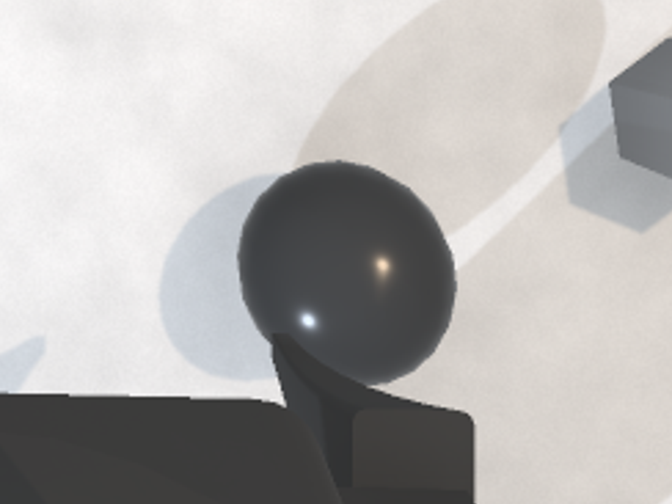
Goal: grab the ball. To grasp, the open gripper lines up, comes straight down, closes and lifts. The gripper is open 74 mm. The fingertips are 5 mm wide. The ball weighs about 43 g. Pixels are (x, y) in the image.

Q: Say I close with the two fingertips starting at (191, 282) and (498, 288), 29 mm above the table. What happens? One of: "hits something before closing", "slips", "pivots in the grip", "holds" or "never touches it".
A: holds
